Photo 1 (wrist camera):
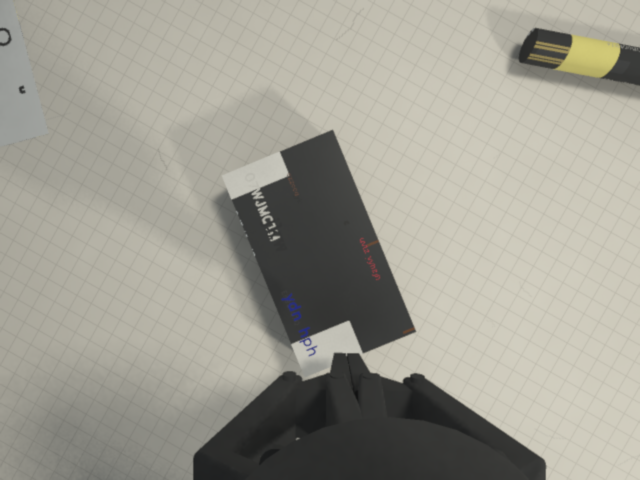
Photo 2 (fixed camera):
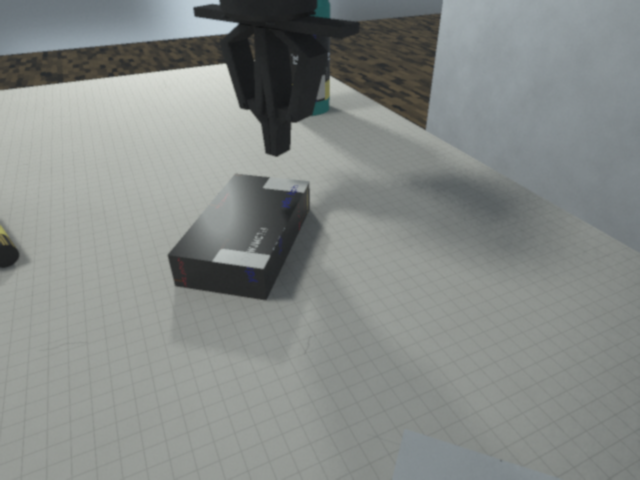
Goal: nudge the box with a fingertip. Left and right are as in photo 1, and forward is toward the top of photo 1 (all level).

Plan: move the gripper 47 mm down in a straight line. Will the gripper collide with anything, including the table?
Yes
